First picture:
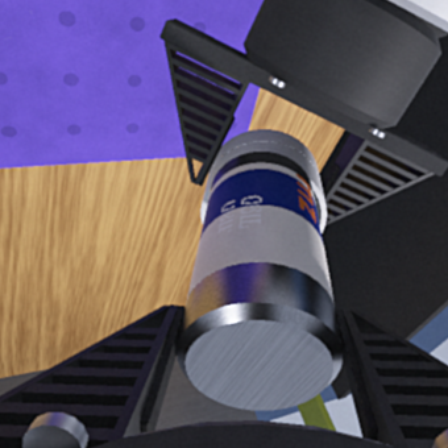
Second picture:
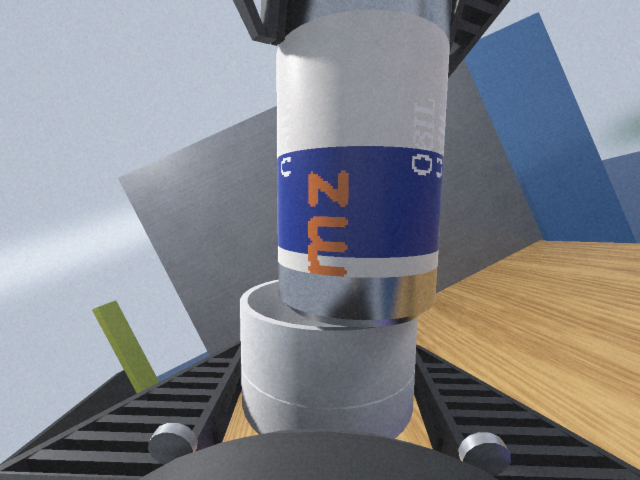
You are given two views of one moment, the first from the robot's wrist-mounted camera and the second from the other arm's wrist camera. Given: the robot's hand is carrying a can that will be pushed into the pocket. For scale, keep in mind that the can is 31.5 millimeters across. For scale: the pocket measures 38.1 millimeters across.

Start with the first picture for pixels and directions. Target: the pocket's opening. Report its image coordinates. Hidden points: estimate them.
(263, 217)
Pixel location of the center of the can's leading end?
(261, 192)
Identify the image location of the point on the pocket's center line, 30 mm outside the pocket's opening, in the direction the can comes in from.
(262, 286)
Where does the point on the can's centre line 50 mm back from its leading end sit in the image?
(259, 328)
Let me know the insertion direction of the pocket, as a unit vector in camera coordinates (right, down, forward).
[0.03, -0.51, 0.86]
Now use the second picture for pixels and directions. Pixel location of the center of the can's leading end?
(354, 301)
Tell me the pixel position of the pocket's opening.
(328, 295)
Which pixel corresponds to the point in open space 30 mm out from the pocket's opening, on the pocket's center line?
(329, 168)
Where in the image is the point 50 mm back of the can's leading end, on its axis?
(360, 46)
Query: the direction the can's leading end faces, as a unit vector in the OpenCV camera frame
[-0.01, 0.99, 0.12]
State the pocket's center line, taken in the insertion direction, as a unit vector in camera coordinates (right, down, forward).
[-0.01, 0.99, 0.12]
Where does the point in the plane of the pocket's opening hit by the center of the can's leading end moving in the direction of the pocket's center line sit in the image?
(354, 309)
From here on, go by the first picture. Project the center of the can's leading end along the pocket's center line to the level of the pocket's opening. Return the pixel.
(261, 189)
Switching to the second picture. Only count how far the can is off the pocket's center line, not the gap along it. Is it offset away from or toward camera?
Toward
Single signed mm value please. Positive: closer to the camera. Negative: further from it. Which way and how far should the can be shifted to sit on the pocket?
-9.2
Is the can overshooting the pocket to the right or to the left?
right
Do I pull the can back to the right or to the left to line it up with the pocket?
left
